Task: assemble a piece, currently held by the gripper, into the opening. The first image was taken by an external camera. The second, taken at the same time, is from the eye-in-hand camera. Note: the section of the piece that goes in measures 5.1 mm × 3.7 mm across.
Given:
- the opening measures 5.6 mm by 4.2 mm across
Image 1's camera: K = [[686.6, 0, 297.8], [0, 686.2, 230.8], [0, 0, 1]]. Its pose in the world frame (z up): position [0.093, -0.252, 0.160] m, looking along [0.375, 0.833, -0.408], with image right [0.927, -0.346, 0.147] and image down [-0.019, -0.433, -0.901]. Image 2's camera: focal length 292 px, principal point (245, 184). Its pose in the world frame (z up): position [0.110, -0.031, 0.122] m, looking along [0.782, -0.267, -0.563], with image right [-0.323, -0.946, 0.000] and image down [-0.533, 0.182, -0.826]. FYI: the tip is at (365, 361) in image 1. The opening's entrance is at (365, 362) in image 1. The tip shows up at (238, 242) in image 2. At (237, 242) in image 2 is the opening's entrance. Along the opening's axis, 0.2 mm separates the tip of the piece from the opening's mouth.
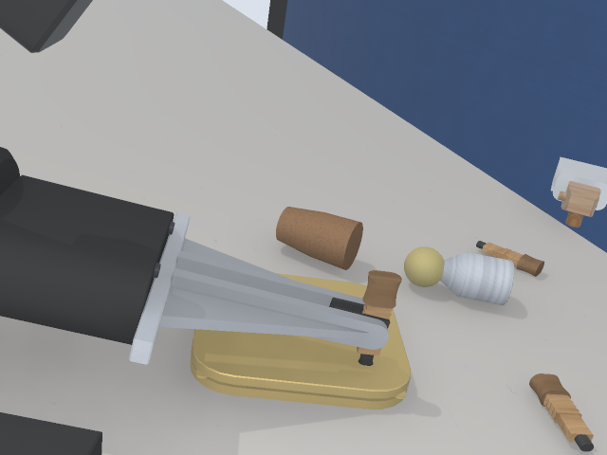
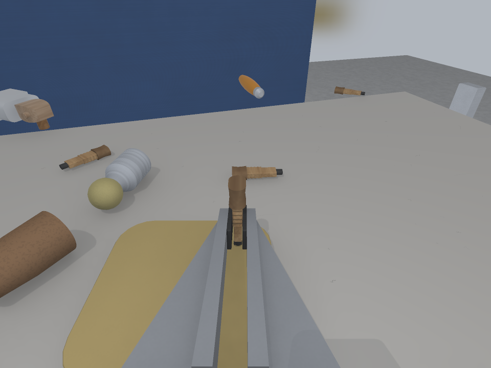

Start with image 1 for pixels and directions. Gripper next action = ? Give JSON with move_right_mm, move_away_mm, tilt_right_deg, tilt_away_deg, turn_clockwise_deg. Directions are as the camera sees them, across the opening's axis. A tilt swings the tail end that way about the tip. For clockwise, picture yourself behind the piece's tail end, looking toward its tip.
{"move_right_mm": 0.1, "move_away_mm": 0.2, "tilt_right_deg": 0, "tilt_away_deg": 0, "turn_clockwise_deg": 0}
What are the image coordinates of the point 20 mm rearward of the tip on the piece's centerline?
(375, 317)
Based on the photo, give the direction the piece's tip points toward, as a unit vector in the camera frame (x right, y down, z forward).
[-0.15, 0.90, 0.41]
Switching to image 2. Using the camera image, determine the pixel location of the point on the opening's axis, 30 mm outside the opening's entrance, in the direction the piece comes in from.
(237, 196)
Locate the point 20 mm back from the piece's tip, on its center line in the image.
(237, 213)
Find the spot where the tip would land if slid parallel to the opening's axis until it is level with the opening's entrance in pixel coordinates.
(238, 242)
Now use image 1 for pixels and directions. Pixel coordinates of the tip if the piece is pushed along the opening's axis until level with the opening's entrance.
(365, 362)
